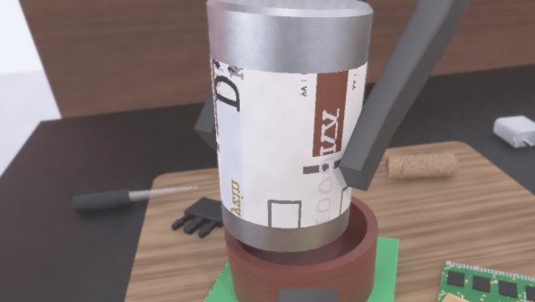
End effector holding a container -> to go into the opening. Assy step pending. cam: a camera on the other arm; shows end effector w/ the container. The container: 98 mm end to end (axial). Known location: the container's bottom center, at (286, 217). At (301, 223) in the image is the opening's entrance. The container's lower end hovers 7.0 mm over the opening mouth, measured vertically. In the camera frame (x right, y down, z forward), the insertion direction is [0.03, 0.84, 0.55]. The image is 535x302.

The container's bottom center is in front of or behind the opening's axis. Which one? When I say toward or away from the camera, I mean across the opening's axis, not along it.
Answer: in front

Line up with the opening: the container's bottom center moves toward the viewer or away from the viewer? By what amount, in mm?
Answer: 4.3 mm away

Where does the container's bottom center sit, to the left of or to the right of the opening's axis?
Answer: left

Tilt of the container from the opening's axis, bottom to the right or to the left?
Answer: left

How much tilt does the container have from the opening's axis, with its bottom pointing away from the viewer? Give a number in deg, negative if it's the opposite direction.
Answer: -0.5

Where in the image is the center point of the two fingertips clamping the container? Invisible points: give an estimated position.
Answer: (277, 159)

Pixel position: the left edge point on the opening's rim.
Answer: (234, 227)

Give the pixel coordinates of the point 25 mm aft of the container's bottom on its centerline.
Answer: (287, 173)

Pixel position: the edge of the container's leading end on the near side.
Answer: (287, 252)

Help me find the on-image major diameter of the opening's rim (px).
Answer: 133

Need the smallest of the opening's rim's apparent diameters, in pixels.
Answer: 74

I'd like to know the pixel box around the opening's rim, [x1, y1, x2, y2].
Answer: [234, 190, 367, 265]

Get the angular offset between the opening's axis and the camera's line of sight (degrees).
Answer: 56.1

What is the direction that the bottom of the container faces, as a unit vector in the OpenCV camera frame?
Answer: [-0.05, 0.84, 0.54]

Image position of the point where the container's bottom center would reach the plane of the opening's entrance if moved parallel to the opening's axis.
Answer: (286, 228)
